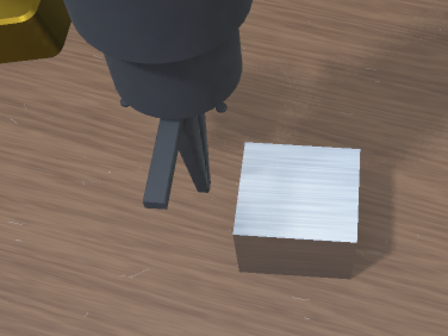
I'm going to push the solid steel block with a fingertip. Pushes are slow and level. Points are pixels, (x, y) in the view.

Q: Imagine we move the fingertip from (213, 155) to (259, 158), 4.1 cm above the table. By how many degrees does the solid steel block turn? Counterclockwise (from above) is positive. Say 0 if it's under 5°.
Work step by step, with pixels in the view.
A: In the view, it goes mostly right.
The center of mass is at (298, 211). Projected to the push's height, it's at (298, 197).
The push's line passes above the center of mass.
Pushing right, above the center of mass, turns it clockwise.
Answer: -9
